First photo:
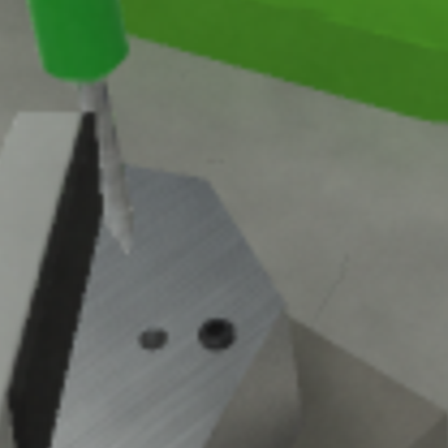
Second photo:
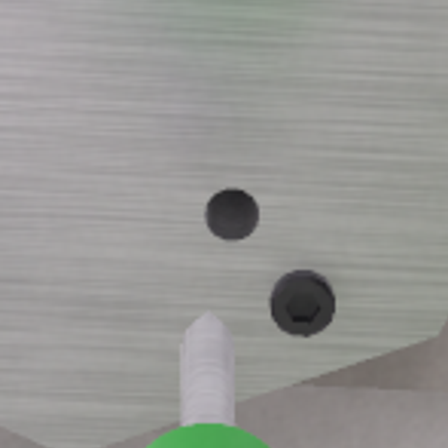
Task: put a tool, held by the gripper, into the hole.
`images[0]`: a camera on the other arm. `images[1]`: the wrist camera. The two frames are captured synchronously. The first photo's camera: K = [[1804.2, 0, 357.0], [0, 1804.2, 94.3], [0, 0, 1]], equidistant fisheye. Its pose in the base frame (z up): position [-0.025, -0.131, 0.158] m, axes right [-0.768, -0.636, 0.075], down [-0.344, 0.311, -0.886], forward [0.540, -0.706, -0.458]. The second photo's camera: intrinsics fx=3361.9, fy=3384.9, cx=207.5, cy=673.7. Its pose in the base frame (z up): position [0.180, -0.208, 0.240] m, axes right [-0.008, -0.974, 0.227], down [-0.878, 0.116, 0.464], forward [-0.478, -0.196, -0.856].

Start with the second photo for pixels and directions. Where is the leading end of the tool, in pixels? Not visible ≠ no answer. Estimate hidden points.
(208, 314)

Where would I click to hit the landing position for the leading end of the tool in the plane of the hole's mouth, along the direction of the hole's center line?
(208, 227)

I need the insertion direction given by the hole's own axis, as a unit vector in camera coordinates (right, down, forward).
[0.00, -0.47, 0.89]

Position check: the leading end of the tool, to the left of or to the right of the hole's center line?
left

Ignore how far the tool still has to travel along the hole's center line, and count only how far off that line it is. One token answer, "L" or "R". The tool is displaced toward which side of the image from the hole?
L

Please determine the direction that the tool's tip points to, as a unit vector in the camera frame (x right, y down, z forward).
[0.00, -0.47, 0.89]

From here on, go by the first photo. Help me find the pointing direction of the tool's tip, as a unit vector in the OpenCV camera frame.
[0.08, 0.80, 0.60]

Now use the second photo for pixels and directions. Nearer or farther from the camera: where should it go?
nearer

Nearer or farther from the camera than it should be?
farther

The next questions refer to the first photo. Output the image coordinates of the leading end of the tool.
(127, 252)

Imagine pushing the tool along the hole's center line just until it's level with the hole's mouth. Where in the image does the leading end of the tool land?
(149, 350)

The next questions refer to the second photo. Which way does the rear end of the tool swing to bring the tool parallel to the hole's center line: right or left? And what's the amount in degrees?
0°

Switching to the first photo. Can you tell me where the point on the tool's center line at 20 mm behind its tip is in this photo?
(97, 112)

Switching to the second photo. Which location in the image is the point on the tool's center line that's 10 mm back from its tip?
(208, 376)

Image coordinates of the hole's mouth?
(232, 215)

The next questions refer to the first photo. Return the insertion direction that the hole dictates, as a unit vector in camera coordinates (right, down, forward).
[0.08, 0.80, 0.60]

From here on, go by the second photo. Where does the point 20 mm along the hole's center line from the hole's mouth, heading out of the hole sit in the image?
(234, 327)

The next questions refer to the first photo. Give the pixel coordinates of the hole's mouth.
(153, 339)

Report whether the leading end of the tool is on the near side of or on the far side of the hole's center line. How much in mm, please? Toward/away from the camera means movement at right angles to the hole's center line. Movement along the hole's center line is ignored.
2 mm to the near side

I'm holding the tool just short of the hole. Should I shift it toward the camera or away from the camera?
I should shift it away from the camera.
